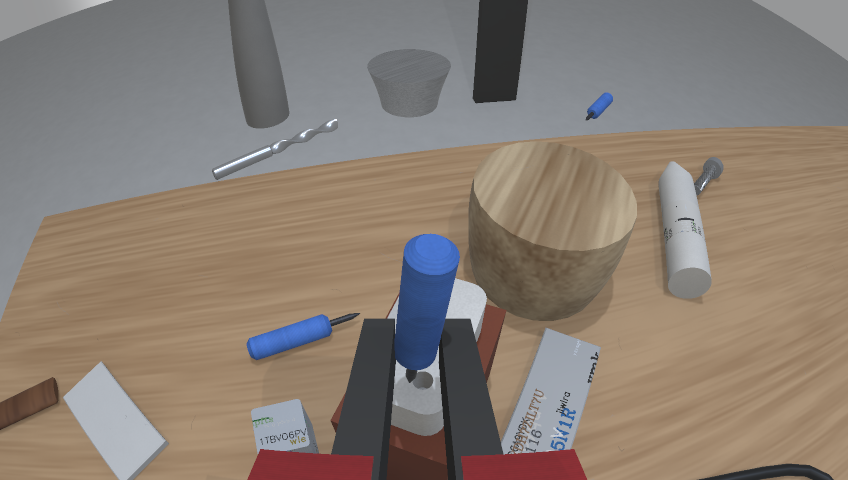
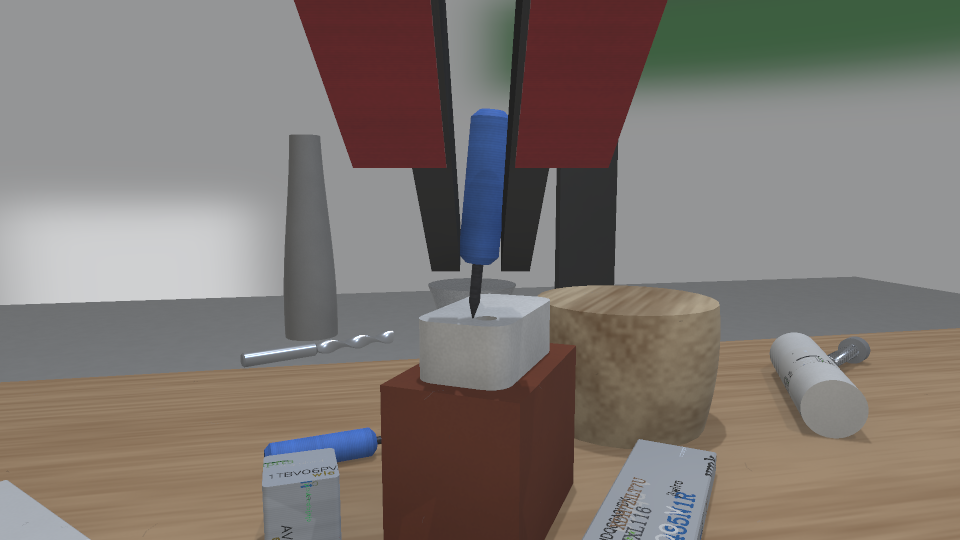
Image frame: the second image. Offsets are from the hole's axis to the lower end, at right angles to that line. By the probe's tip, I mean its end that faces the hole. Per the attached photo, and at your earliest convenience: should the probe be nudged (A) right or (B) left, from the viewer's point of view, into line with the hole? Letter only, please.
A
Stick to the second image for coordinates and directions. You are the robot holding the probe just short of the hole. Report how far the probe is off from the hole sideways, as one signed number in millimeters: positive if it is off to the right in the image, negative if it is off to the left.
-3.7 mm
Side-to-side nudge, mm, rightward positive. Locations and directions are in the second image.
3.7 mm
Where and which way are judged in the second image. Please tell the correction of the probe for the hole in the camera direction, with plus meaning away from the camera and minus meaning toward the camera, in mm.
+0.7 mm
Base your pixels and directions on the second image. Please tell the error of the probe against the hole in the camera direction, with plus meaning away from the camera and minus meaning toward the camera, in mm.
-0.7 mm
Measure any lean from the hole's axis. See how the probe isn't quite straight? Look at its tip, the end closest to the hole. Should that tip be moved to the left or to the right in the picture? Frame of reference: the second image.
Right
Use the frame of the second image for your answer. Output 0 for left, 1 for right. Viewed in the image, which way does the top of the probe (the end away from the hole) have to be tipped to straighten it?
0
